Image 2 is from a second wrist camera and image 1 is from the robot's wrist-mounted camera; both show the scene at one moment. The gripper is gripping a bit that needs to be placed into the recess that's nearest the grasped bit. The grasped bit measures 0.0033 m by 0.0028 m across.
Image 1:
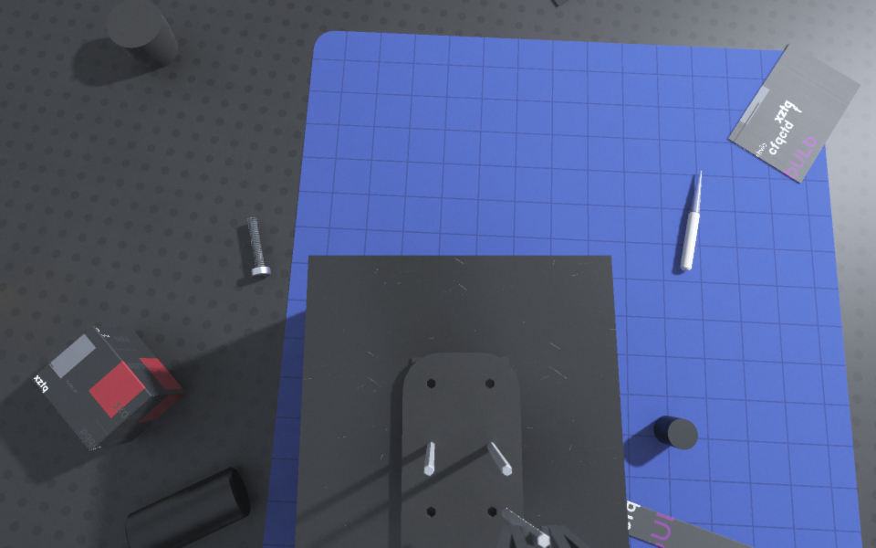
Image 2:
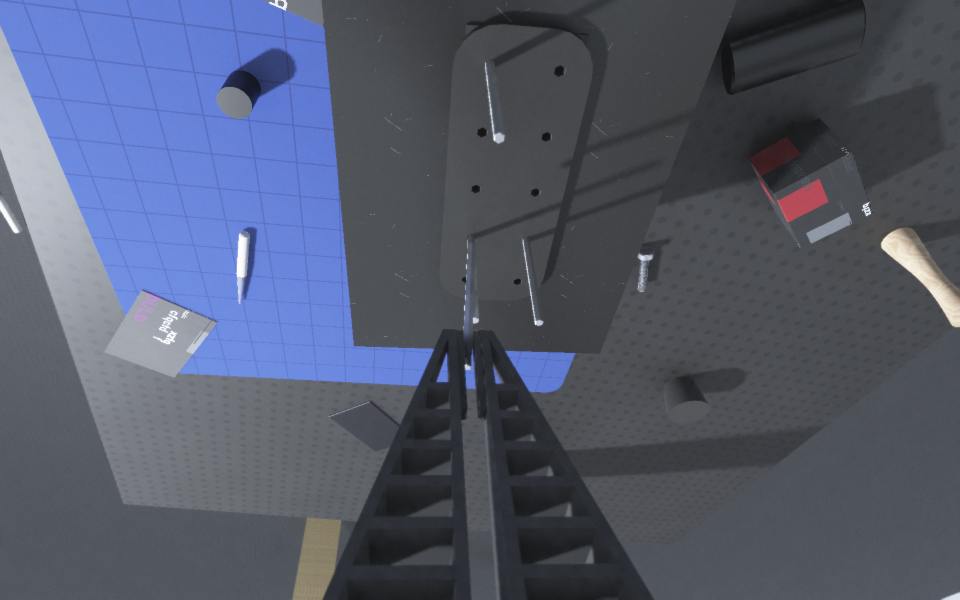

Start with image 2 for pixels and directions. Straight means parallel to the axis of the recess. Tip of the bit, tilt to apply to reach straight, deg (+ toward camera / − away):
-7.5°
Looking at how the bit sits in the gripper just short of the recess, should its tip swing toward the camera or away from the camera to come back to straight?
Its tip should swing 7.5° away from the camera.
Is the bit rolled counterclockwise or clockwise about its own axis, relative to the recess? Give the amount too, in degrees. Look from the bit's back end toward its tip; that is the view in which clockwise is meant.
Hard to tell from this view: probably between 18.0° clockwise and 10.0° counterclockwise. I'd look again from closer, or from another side.
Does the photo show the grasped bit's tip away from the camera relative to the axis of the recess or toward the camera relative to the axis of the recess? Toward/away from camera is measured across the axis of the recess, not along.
away
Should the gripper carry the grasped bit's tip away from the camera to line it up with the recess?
no
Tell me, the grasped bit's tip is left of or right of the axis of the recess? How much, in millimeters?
left, 3 mm
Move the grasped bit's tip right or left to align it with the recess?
right
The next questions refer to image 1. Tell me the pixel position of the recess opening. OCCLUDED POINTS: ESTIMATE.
(492, 512)
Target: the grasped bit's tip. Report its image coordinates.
(505, 513)
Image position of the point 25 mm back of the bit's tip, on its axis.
(521, 524)
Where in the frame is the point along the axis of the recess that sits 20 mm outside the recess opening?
(498, 528)
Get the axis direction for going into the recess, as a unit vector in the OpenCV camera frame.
[0.00, 0.18, 0.98]
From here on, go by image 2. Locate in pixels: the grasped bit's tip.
(471, 245)
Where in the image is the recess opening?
(476, 189)
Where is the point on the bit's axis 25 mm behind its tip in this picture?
(469, 300)
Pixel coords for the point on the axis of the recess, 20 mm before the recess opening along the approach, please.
(478, 220)
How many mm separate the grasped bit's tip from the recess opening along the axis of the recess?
26 mm
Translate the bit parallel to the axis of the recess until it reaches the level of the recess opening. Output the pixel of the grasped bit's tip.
(469, 202)
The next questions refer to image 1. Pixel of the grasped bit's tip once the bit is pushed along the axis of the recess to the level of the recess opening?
(496, 494)
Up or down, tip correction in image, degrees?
Up 7.9°
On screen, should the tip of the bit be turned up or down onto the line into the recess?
up
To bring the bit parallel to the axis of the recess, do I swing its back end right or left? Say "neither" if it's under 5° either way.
neither
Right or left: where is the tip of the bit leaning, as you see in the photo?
left
